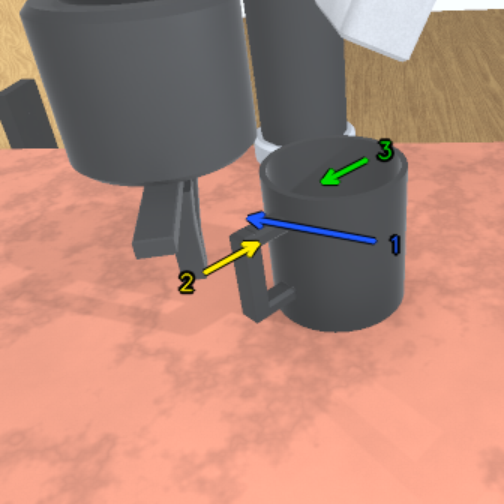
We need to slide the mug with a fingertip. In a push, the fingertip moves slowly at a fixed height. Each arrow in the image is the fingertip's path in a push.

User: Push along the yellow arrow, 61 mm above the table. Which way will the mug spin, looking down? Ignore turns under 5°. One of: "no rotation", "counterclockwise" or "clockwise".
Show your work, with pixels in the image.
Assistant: The push goes from (205, 272) to (257, 243).
In the image, it goes mostly right.
The center of mass is at (329, 245). Projected to the push's height, it's at (327, 204).
The push's line passes through the center of mass.
Pushing right, through the center of mass, slides it with almost no turn.
Answer: no rotation
